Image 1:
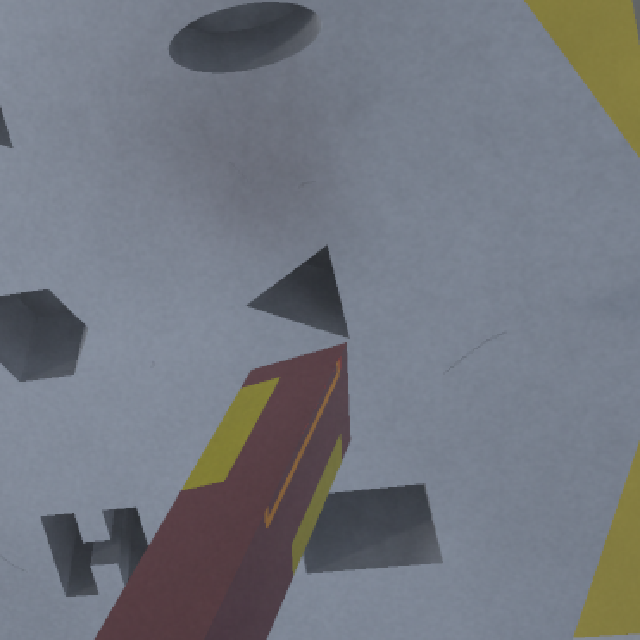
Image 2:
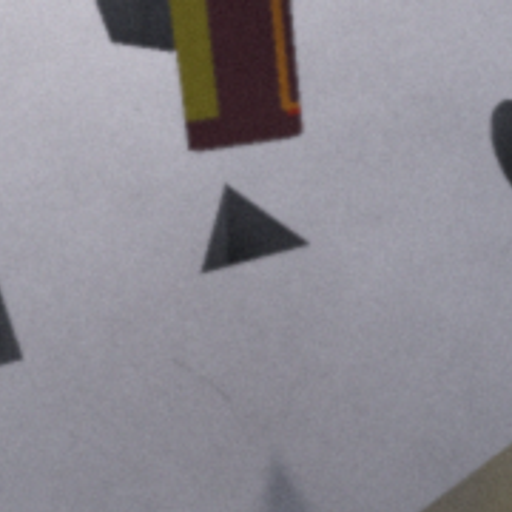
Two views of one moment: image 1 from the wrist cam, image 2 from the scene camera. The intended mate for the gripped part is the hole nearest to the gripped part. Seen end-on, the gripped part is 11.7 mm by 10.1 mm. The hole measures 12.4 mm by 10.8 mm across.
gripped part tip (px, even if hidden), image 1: x=317, y=380
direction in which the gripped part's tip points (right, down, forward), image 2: [0.10, 0.74, 0.67]
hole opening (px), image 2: x=245, y=233
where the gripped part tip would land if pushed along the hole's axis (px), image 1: x=305, y=297
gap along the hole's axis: 16.4 mm
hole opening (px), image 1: x=307, y=296
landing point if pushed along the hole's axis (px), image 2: x=245, y=232
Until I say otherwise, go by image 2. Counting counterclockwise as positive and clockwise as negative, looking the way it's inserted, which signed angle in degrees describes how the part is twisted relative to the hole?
-10°
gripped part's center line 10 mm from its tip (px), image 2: x=232, y=44
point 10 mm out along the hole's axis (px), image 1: x=314, y=345
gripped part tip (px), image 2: x=242, y=132
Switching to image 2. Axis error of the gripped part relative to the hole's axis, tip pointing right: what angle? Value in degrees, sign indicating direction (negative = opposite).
+4
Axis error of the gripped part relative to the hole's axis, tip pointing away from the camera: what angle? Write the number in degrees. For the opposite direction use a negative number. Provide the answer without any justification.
-20
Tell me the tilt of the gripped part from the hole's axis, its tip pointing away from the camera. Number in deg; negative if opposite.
-20
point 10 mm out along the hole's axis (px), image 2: x=244, y=173
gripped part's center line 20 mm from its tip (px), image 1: x=253, y=509
